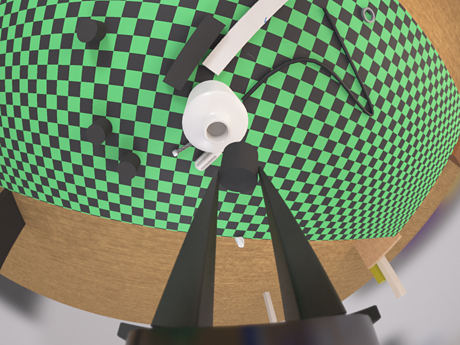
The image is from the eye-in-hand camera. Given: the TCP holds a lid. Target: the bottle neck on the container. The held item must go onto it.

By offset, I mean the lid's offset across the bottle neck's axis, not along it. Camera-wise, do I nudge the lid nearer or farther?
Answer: nearer
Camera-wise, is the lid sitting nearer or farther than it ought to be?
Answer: farther
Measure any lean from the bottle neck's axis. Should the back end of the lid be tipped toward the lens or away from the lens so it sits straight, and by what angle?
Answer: Toward the lens, 13°
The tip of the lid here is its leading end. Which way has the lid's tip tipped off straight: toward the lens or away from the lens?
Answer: Toward the lens, by 13°.
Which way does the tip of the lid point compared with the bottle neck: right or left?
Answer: Right
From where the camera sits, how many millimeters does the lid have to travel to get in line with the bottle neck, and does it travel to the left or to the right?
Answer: 13.3 mm, to the left
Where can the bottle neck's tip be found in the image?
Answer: (217,132)
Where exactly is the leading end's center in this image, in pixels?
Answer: (240,154)
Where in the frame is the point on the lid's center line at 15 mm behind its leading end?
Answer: (239,167)
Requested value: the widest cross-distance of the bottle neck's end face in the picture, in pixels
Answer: 26
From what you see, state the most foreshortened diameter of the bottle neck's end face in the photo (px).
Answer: 24
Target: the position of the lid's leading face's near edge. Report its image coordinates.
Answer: (235,141)
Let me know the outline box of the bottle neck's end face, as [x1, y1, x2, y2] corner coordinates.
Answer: [204, 119, 230, 143]
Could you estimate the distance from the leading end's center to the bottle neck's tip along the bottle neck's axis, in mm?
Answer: 12.6
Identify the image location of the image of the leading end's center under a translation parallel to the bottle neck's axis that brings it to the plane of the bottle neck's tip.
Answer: (238,148)
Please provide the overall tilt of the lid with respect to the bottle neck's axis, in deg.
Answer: 21
